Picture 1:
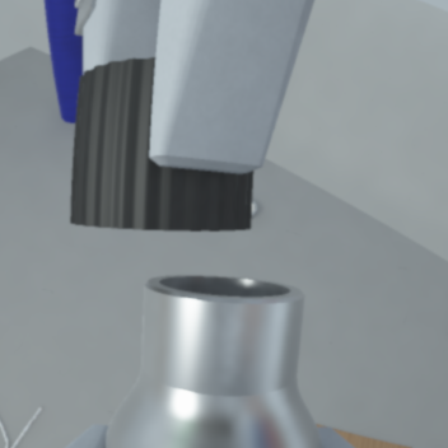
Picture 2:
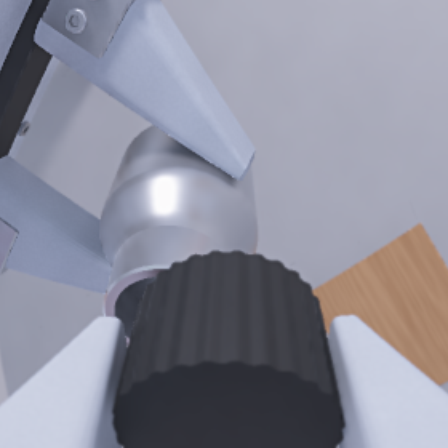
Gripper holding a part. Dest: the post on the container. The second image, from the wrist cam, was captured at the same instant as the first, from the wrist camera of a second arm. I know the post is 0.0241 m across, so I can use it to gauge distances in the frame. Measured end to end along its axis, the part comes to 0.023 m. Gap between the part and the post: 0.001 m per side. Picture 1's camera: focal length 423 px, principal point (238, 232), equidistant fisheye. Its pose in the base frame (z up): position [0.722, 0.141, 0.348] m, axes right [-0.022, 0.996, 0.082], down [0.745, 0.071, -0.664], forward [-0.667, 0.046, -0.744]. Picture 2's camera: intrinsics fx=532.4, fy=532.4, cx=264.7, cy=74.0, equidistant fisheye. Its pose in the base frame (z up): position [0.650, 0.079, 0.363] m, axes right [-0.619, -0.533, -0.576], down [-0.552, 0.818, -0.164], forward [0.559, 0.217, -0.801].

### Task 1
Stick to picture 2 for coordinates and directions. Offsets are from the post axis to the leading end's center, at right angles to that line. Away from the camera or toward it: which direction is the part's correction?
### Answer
Away from the camera.
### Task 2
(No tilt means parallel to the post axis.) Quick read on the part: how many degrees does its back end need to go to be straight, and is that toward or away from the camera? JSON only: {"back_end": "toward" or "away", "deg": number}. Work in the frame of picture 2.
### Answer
{"back_end": "away", "deg": 3}
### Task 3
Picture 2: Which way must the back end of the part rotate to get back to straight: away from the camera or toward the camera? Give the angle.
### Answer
Away from the camera, 3°
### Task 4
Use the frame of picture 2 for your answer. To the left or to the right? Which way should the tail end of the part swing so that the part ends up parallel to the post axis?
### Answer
right
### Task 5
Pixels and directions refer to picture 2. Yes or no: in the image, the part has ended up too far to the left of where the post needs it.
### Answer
No
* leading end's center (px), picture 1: (160, 224)
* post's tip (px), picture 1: (225, 285)
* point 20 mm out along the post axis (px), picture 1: (234, 152)
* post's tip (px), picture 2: (168, 317)
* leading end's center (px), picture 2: (229, 325)
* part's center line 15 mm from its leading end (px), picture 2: (228, 393)
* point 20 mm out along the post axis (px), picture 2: (158, 403)
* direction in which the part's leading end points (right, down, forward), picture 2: [-0.04, -0.25, 0.97]
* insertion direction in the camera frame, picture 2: [-0.07, -0.30, 0.95]
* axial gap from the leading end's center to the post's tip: 8 mm
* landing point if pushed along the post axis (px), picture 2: (229, 292)
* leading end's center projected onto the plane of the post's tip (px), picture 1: (157, 275)
